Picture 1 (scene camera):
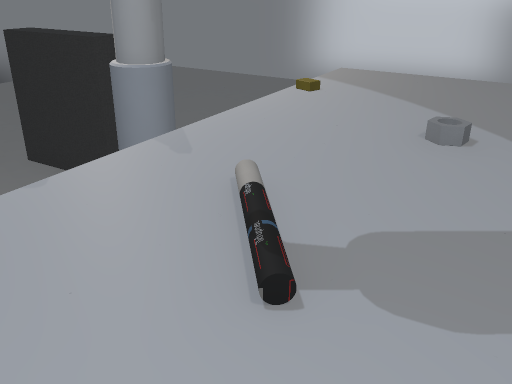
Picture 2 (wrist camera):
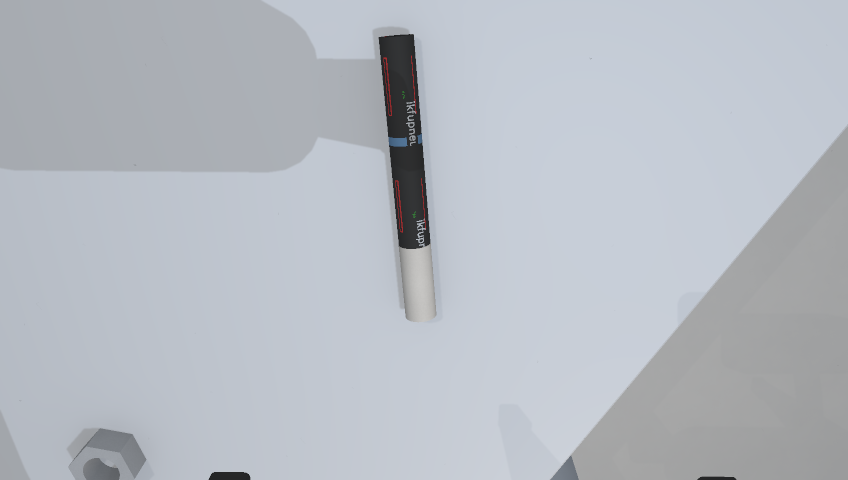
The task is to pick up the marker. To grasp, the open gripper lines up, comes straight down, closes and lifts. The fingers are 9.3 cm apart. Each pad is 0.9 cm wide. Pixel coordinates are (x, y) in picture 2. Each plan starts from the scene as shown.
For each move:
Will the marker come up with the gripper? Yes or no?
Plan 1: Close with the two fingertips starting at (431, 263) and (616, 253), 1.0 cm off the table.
No
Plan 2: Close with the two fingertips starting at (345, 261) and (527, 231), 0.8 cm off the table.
Yes
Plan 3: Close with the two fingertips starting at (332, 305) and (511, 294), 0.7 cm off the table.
Yes
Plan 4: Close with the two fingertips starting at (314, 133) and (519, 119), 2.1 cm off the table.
No
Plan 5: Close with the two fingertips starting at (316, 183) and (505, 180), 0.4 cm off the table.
Yes
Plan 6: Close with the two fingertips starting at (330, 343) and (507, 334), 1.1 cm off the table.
No
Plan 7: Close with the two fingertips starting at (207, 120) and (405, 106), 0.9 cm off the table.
No
